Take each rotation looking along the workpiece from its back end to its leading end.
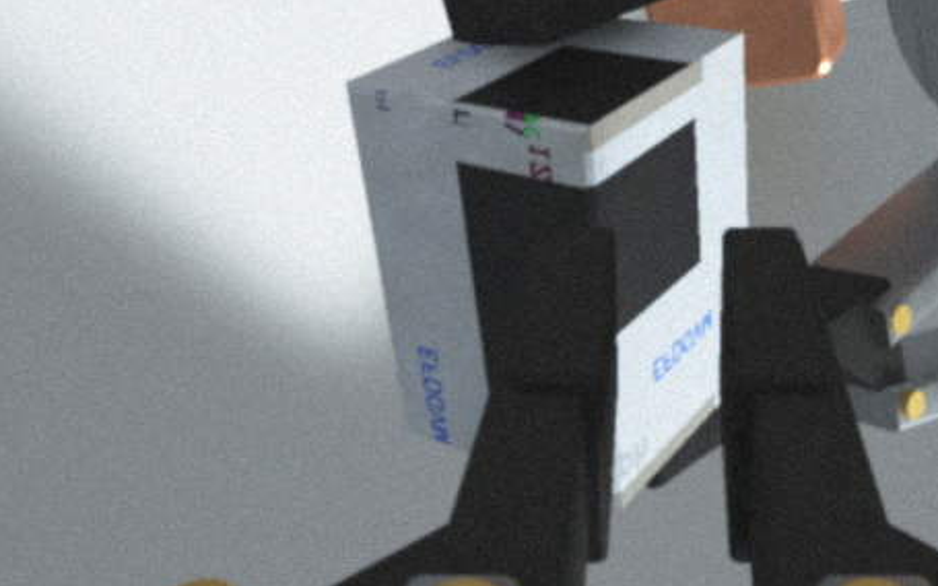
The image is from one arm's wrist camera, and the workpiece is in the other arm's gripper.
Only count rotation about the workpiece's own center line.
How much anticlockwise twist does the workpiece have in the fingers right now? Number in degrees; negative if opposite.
11
